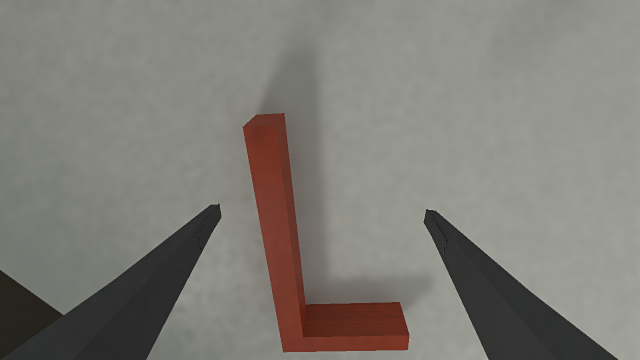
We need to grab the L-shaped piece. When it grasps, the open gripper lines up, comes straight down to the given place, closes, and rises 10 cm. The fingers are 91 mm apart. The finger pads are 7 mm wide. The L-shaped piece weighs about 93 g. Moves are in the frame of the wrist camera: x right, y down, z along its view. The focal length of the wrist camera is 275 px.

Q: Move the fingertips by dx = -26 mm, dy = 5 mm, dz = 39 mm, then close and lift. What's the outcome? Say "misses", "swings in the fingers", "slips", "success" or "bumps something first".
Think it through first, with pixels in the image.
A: Open fingertips: [201, 211] and [355, 215]
Their height above the table: 16 mm
Way in: clear.
The fingers overlap it by 11 mm from their tips.
Width at the pads: 15 mm
Once gripped, the pads press on it head-on.
Weight: about 93 g
Center of mass: [307, 274], 52 mm horizontally from the middle of where it's gripped
The pads can hold that.
Answer: success

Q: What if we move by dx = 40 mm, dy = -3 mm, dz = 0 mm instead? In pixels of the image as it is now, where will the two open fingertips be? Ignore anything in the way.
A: [309, 203] and [514, 209]

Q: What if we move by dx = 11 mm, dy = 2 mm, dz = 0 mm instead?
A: [245, 215] and [449, 220]
